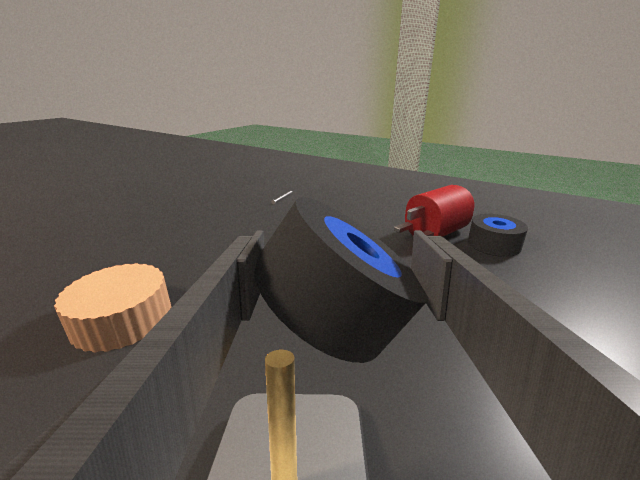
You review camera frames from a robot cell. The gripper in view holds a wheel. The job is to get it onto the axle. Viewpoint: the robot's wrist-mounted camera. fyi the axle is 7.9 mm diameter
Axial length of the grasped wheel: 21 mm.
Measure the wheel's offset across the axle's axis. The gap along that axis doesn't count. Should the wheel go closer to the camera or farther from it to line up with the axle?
Closer

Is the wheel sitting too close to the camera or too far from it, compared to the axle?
Too far

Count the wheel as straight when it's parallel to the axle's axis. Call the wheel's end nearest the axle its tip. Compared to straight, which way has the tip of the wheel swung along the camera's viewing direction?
Away from the camera

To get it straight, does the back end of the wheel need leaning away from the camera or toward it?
Away from the camera

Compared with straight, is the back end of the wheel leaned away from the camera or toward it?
Toward the camera

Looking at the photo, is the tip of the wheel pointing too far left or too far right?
It's pointing too far left.

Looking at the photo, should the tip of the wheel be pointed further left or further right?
It should be pointed further right.

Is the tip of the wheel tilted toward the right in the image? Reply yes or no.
no

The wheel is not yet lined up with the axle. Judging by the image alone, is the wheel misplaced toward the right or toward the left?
Toward the right

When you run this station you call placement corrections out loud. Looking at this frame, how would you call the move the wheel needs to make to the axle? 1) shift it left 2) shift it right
1
